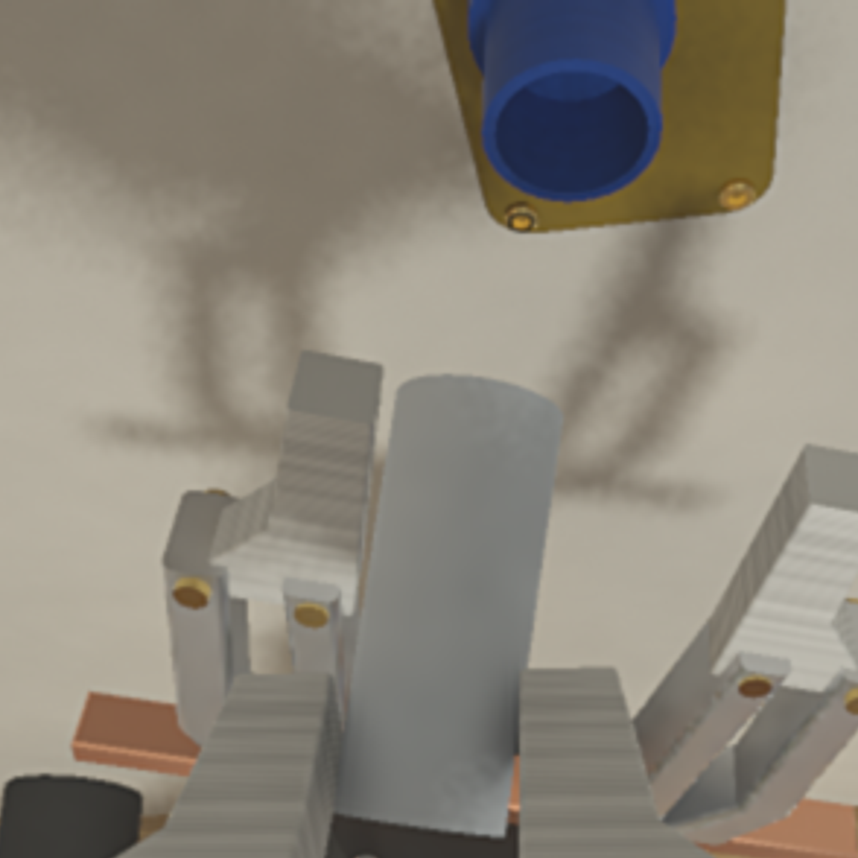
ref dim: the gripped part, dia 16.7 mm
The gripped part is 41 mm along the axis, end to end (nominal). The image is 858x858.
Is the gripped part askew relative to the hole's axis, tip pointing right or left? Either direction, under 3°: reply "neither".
Right
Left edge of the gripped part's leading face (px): (396, 396)
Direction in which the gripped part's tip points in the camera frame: [0.14, -0.99, 0.08]
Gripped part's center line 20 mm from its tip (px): (450, 605)
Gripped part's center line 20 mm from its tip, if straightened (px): (474, 593)
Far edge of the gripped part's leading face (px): (484, 435)
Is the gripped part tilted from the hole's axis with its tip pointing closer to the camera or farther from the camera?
Closer
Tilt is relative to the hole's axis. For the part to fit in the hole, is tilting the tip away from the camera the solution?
Yes
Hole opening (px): (571, 136)
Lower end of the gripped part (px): (479, 407)
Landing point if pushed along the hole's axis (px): (488, 118)
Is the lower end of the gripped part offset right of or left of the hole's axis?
Left
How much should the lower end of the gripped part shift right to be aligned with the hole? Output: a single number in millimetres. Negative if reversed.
9
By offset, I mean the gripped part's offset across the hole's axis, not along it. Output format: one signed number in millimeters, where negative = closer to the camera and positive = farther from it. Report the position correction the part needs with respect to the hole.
2
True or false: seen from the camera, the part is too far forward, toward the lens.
True
